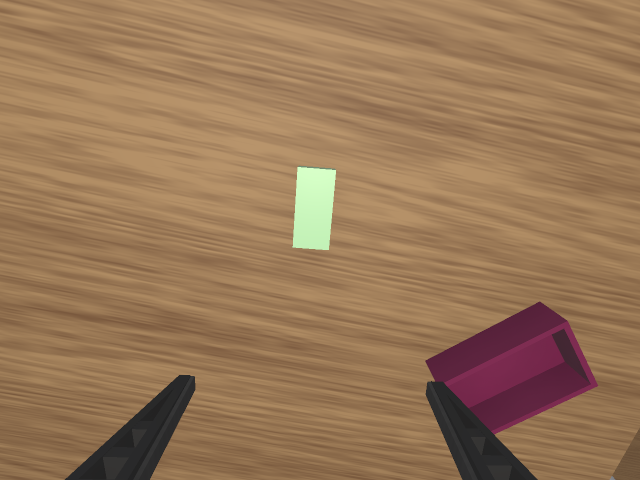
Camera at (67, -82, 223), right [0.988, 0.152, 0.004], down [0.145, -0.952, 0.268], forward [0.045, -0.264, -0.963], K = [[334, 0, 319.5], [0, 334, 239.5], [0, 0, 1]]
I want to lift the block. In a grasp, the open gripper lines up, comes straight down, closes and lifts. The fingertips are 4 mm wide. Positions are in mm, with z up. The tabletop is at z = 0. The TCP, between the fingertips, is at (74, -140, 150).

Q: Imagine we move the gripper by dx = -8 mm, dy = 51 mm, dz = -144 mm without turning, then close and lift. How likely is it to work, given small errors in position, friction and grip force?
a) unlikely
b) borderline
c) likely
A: a

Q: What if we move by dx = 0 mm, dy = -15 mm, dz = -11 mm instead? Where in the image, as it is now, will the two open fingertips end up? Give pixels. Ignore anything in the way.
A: (205, 401) and (403, 405)

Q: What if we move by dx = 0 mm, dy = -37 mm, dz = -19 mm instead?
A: (209, 436) and (383, 440)

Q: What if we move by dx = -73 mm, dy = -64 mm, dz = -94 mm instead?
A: (119, 347) and (223, 350)
